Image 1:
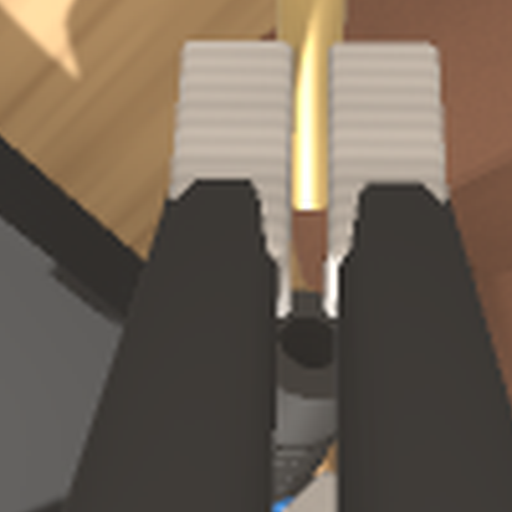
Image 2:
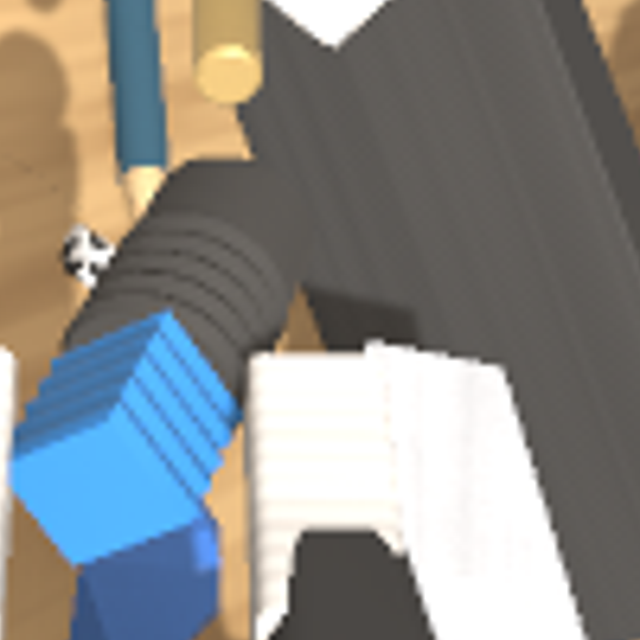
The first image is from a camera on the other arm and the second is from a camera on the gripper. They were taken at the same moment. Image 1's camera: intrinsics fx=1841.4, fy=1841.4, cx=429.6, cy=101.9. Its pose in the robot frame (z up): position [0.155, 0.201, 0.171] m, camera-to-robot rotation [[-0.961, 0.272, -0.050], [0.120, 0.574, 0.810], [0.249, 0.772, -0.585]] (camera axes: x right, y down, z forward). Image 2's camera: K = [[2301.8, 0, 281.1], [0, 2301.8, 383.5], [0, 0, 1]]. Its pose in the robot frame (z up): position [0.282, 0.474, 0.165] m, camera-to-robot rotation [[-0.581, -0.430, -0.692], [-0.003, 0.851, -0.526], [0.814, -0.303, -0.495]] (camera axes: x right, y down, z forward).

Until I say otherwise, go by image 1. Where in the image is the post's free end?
(310, 193)

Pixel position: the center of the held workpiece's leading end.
(309, 342)

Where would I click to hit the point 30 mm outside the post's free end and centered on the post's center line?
(310, 400)

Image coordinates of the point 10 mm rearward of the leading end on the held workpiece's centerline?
(284, 393)

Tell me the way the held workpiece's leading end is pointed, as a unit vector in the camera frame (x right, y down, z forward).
[0.32, -0.64, -0.70]

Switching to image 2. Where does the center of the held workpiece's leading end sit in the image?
(232, 227)

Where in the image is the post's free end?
(227, 80)

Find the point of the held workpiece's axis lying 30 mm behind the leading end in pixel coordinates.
(113, 453)

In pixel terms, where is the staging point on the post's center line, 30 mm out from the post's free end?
(235, 299)

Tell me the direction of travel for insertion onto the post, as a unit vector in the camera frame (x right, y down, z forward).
[-0.04, -0.66, 0.75]

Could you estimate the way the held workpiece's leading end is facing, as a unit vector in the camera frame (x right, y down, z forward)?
[0.26, -0.57, 0.78]

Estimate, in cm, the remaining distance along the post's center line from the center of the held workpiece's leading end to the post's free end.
2.1 cm

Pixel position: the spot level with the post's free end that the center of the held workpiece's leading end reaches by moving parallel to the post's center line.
(227, 79)

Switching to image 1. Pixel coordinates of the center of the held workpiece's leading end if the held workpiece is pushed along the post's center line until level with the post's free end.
(310, 192)

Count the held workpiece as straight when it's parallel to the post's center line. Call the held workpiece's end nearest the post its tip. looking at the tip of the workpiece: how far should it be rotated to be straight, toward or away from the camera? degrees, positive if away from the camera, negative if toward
+8°

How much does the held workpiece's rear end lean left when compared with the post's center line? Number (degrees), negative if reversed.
16

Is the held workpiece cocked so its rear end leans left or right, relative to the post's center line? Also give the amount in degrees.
Left, 16°

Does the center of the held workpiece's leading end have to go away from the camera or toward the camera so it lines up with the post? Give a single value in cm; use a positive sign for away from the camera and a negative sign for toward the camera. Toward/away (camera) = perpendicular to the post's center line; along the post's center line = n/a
0.0

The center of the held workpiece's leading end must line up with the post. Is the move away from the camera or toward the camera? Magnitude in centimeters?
0.0 cm
